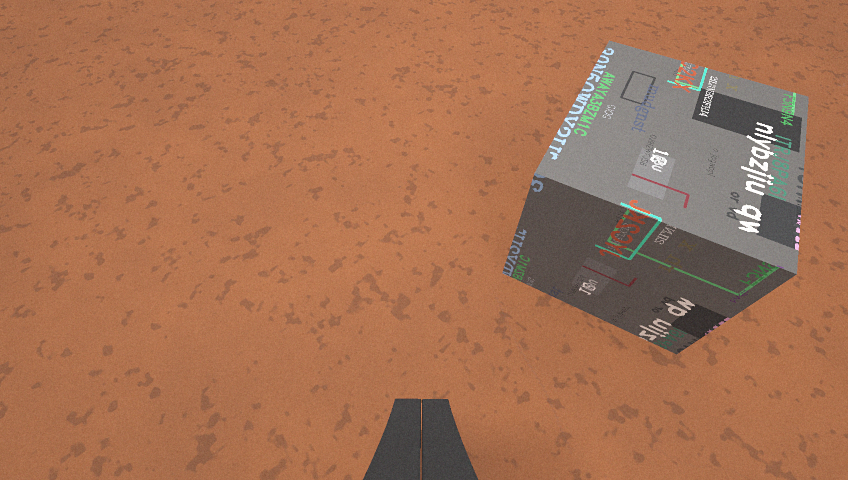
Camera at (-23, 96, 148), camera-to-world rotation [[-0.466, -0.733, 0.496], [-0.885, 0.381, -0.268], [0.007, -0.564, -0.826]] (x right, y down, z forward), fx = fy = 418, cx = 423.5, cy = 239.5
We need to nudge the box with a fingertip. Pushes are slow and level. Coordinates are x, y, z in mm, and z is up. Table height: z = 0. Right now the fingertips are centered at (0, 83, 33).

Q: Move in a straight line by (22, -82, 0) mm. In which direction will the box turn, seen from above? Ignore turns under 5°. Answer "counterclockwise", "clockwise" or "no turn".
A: no turn
